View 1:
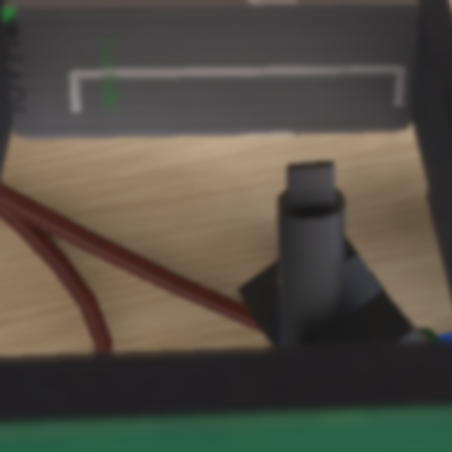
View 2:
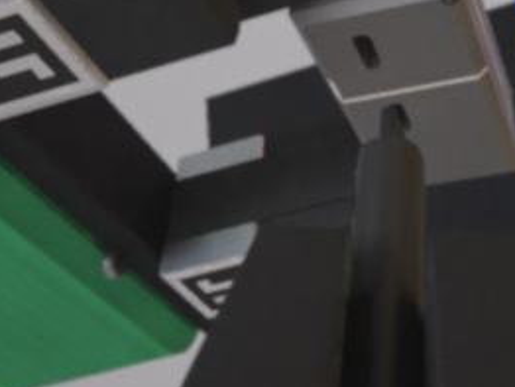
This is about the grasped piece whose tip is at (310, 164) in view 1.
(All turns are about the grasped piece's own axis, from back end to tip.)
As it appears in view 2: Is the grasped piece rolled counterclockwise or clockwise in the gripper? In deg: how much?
Counterclockwise, 16°
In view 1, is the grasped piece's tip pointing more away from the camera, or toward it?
Toward
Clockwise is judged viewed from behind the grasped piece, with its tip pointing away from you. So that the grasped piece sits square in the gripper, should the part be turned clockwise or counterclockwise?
Clockwise
